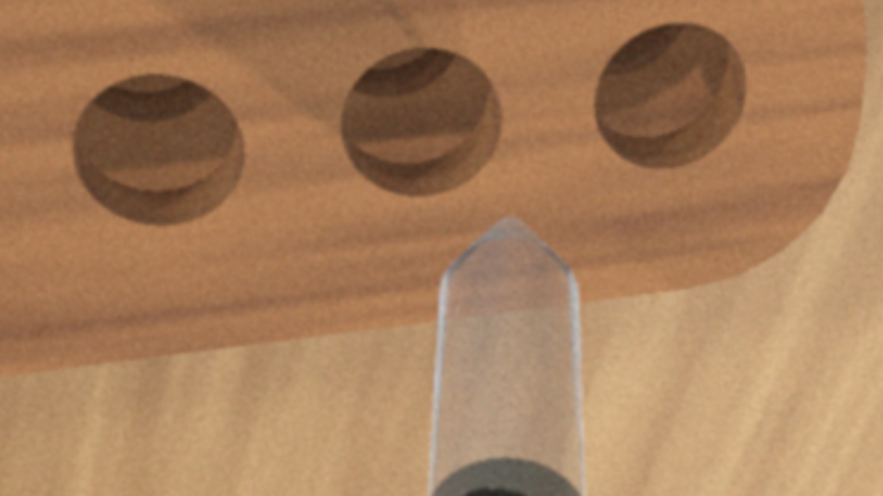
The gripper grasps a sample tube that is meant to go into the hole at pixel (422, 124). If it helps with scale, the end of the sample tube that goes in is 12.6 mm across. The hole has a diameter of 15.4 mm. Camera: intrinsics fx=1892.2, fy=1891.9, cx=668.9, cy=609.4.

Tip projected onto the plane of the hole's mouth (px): (494, 189)
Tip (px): (510, 231)
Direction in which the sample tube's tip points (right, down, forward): [-0.05, -0.68, 0.73]
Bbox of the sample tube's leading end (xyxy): [493, 217, 526, 245]
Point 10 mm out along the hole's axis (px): (440, 176)
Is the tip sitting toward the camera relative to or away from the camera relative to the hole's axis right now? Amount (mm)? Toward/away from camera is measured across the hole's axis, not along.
9.2 mm away
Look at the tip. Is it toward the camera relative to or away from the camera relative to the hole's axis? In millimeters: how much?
9.2 mm away
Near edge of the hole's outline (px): (395, 52)
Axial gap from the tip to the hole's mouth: 8.1 mm
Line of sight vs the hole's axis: 29°
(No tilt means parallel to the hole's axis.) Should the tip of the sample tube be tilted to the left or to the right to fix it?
The tip should be tilted to the left.
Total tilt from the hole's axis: 12°
